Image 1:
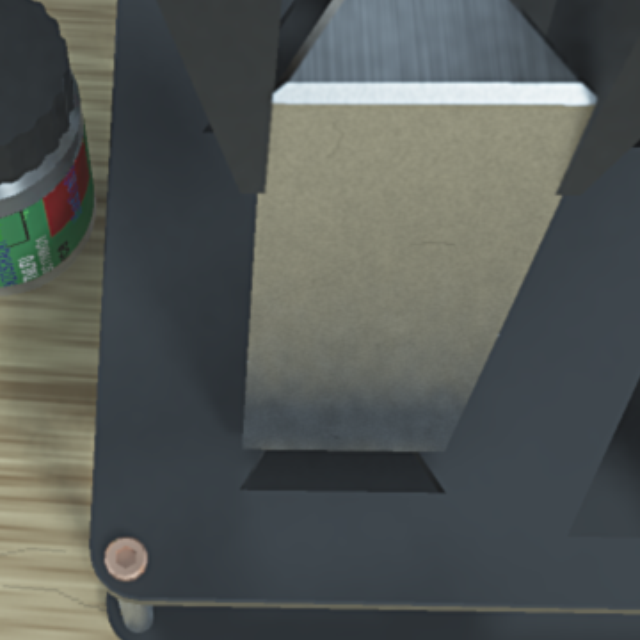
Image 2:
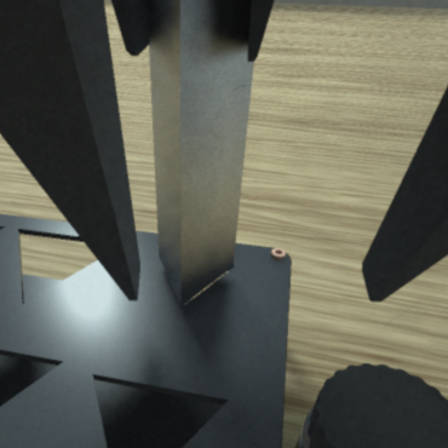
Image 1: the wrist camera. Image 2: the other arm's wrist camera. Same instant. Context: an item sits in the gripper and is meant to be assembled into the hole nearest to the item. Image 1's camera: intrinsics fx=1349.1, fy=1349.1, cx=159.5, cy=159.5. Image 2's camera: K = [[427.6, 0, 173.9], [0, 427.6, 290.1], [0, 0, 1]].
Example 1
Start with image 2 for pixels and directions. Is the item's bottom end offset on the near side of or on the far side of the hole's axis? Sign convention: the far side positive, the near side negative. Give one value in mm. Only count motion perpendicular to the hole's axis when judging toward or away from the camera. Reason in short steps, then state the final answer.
Image 2: bottom at (191, 278), hole at (193, 274)
Image 1: bottom at (339, 398), hole at (339, 434)
Let g be the gap along the axis, d the offset away from image 2's camera, and s the offset to the right in image 2
s ≈ -0.9 mm
In image 2 it looks -1.3 mm out along the axis: 0.76 g + 0.64 d = -1.3
In image 1 it looks 5.1 mm out along the axis: 0.34 g - 0.84 d - 0.42 s = 5.1
Solving: g = 2.3 mm, d = -4.7 mm
Answer: -4.7
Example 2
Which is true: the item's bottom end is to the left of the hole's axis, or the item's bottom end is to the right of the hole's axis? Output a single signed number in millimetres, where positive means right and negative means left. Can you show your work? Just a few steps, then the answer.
Bottom at (191, 278), hole at (193, 274)
Gap along the axis ≈ 2.3 mm
Pushed straight in, it lands at (191, 282)
Its miss has a component of 2.4 px left
Scale that way ≈ 2.63 px/mm
Offset = 2.4 / 2.63 = 0.9 mm
Answer: -0.9
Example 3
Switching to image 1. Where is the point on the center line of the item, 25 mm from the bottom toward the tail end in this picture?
(355, 330)
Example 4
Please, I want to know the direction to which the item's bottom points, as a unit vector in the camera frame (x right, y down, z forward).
[0.03, 0.51, 0.86]
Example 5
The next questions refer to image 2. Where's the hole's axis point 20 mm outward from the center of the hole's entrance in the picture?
(194, 231)
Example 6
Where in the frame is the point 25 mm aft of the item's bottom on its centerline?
(192, 221)
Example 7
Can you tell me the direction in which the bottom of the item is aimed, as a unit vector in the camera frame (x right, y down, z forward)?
[0.01, 0.74, 0.67]
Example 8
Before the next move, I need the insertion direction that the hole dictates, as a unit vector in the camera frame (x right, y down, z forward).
[0.01, 0.74, 0.67]
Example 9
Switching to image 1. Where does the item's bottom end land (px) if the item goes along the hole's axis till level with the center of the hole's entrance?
(338, 403)
